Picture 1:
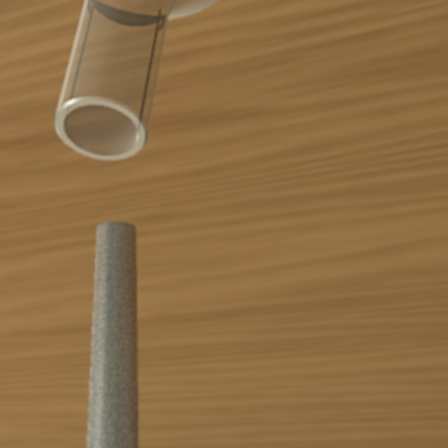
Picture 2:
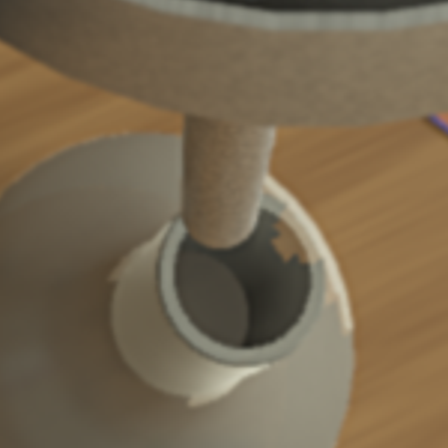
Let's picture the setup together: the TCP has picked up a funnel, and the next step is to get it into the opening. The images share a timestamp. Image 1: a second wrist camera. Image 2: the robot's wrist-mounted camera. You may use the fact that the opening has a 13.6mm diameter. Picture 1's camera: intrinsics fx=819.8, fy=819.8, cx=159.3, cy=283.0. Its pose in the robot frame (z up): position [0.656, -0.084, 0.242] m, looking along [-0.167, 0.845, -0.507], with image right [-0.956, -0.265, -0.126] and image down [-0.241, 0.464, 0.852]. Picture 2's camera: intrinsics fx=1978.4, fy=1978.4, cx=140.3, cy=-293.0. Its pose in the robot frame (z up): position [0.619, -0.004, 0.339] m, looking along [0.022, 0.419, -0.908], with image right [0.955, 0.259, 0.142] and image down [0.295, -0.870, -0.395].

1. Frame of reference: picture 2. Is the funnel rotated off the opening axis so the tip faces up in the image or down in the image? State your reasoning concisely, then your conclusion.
Tip at (218, 210)
30 mm back along its center line: (237, 58)
If it were straight, that would be at (291, 144)
The difference has a component of 87.4 px up in the image
At about 13.34 px/mm, that's 87.4 / 13.34 = 6.6 mm
Its tail end leans asin(6.6 / 30) = 13° that way, so its tip points down in the image
=> down

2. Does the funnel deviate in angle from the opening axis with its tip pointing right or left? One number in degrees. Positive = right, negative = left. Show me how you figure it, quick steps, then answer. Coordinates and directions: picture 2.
Tip at (218, 210)
30 mm back along its center line: (237, 58)
If it were straight, that would be at (291, 144)
The difference has a component of 49.1 px left
At about 13.15 px/mm, that's 49.1 / 13.15 = 3.7 mm
Its tail end leans asin(3.7 / 30) = 7° that way, so its tip points right
=> +7

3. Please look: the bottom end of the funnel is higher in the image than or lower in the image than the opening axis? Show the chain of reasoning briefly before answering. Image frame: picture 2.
Tip at (218, 210), opening at (242, 275)
Gap along the axis ≈ 18.5 mm
Pushed straight in, it lands at (184, 242)
Its miss has a component of 32.3 px up in the image
Scale that way ≈ 10.7 px/mm
Offset = 32.3 / 10.7 = 3.0 mm
=> higher
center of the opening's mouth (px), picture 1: (100, 131)
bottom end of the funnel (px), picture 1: (116, 228)
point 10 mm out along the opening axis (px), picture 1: (91, 175)
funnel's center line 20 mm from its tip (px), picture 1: (114, 343)
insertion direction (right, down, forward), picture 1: [0.13, -0.85, 0.51]
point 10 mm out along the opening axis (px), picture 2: (263, 261)
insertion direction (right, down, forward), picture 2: [-0.14, 0.39, 0.91]
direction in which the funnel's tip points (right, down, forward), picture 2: [-0.01, 0.59, 0.81]
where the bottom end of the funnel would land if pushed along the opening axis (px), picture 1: (132, 145)

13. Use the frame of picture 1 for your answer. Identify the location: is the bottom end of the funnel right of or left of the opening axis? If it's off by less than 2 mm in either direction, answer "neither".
right
